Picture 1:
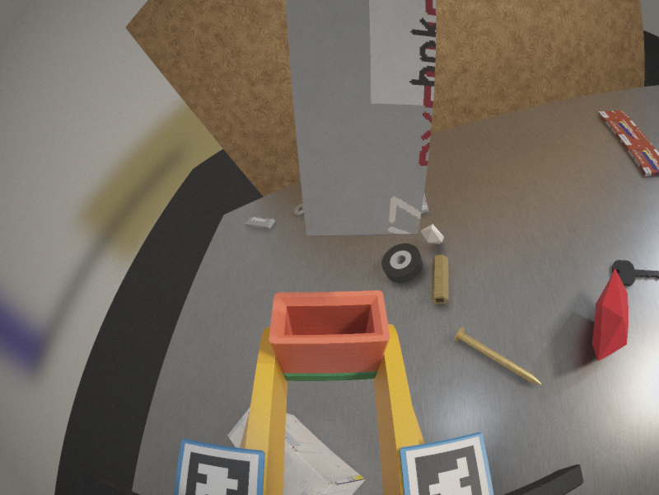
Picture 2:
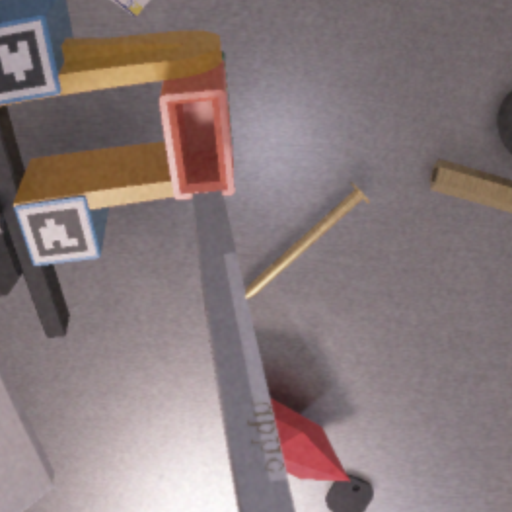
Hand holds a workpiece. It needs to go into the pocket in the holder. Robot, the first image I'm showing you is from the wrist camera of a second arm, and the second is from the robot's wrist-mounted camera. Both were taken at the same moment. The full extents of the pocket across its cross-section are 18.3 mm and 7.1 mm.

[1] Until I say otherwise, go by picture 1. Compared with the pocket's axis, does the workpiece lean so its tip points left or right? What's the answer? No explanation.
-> Right

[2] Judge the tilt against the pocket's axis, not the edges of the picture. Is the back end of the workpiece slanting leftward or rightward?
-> It slants leftward.

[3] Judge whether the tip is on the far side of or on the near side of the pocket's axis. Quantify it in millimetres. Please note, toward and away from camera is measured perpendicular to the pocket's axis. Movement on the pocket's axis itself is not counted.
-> Far side, 2.4 mm

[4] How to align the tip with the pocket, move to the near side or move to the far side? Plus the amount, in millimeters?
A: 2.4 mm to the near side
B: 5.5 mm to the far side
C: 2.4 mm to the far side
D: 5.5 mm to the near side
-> A

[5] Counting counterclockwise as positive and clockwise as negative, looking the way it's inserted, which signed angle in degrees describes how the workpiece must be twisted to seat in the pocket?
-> 2°

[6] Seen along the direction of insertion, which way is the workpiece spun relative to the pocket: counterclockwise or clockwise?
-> It's spun clockwise.

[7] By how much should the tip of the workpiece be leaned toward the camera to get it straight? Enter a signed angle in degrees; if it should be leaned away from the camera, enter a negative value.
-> -6°

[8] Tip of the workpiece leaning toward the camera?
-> Yes
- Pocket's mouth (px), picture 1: (328, 316)
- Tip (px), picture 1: (361, 228)
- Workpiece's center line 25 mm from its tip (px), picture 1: (362, 54)
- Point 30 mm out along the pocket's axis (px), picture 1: (326, 186)
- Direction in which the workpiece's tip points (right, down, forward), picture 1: [0.04, 0.79, 0.61]
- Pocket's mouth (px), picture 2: (198, 147)
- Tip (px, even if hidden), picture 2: (209, 230)
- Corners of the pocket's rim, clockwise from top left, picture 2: (174, 107), (211, 103), (220, 184), (186, 187)
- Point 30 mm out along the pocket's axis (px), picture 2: (193, 236)
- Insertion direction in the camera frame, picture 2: [-0.06, -0.69, 0.72]
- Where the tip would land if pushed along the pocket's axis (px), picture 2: (210, 169)
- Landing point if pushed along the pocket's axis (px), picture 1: (354, 307)
